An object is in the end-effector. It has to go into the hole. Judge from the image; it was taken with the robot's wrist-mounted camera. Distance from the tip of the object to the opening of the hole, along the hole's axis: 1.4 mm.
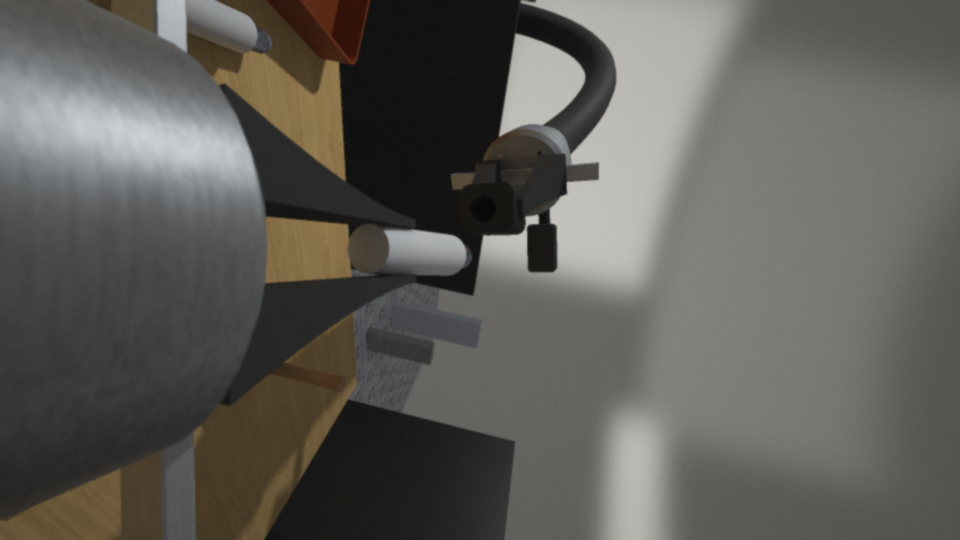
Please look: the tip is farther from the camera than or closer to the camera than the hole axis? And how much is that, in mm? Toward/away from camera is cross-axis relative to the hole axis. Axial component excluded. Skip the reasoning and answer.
farther, 9.2 mm
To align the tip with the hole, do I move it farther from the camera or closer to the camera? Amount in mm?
closer, 9.2 mm
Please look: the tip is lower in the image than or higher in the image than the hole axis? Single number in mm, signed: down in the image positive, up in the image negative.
31.5
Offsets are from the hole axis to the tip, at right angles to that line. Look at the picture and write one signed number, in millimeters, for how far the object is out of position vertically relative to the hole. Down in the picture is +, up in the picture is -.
+31.5 mm
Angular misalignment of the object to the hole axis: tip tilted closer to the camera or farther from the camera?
closer
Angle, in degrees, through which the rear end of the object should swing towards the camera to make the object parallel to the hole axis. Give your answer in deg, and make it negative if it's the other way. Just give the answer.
2
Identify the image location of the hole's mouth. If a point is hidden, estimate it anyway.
(483, 208)
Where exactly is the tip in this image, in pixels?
(460, 256)
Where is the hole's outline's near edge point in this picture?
(495, 210)
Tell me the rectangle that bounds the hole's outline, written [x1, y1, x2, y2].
[470, 195, 495, 222]
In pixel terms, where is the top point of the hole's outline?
(485, 195)
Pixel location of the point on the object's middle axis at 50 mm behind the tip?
(421, 253)
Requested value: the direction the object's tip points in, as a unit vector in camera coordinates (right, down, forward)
[0.33, 0.02, 0.94]
